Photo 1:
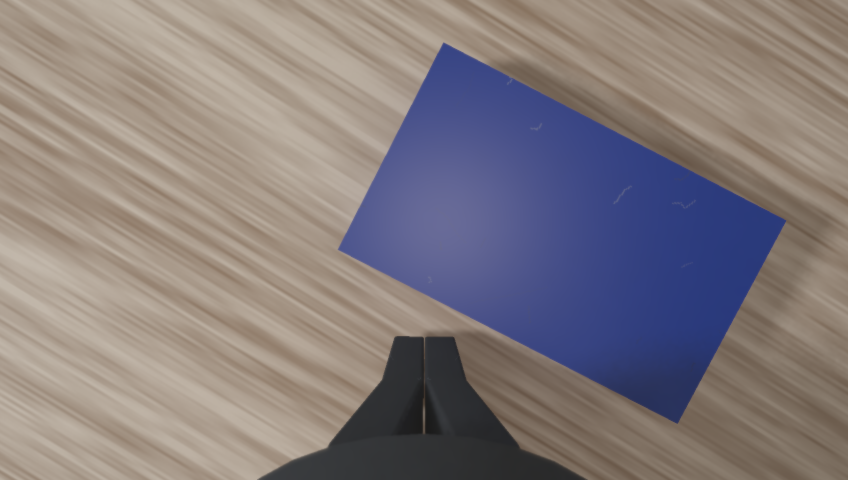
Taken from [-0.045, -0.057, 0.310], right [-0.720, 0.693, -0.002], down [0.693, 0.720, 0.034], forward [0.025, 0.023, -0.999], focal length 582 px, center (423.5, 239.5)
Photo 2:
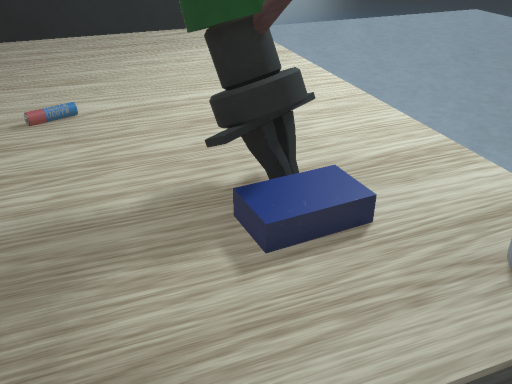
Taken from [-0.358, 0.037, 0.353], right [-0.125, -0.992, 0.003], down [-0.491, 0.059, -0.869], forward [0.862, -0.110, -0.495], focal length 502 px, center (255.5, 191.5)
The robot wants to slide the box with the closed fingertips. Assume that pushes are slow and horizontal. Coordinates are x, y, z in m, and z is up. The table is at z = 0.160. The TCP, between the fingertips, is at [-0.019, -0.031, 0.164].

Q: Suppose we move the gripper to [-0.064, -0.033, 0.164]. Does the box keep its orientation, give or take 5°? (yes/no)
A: yes
